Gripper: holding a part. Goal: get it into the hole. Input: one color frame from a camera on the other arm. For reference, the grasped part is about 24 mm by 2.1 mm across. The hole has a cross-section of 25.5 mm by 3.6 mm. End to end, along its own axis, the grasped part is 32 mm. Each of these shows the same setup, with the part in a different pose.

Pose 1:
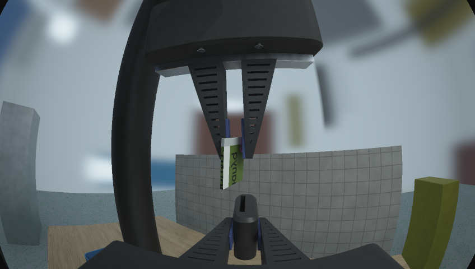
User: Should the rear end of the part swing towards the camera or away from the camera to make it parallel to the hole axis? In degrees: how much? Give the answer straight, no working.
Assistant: 0°
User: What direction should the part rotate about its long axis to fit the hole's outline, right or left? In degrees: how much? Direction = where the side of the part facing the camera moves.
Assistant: Right, 29°
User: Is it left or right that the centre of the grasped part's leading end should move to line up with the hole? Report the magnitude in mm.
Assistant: Right, 7 mm
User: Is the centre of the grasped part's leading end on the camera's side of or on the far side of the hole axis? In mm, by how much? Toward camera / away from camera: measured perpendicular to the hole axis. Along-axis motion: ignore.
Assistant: Camera's side, 3 mm
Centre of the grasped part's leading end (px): (232,184)

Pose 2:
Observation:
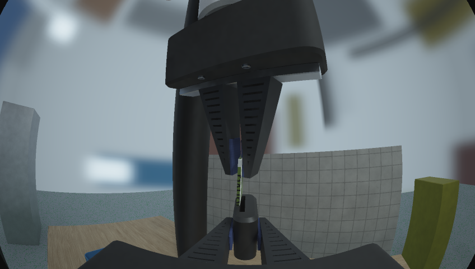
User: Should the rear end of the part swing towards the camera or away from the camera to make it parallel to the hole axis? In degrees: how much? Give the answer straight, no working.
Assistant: Towards, 1°
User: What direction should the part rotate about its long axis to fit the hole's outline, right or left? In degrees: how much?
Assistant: Right, 3°
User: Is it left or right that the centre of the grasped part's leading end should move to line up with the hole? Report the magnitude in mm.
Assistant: Right, 2 mm
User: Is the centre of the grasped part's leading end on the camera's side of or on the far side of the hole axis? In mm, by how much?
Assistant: Far side, 1 mm
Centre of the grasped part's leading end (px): (239,198)

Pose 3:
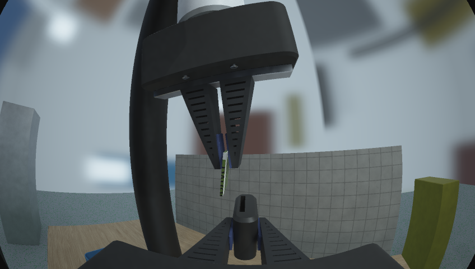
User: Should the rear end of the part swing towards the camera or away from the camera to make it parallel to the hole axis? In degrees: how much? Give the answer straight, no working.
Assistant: Away, 1°
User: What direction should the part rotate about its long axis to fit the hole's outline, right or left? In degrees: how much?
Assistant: Right, 1°
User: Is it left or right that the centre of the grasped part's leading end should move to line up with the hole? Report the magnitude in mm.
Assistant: Right, 14 mm
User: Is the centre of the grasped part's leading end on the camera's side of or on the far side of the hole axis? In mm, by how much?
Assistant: Far side, 11 mm
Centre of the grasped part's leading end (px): (223,190)

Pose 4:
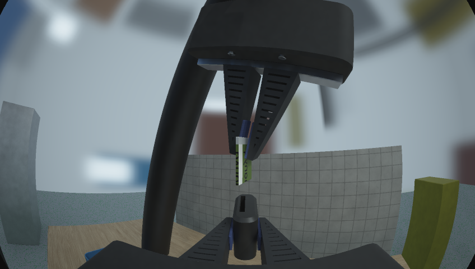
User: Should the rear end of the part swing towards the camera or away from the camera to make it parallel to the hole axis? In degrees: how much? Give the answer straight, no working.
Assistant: Towards, 7°
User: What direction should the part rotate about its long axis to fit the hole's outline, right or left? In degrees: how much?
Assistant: Right, 22°
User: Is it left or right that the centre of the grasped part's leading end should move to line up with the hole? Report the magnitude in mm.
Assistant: Left, 1 mm
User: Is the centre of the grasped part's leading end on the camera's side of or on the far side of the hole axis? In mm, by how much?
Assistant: Far side, 4 mm
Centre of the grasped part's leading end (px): (244,181)
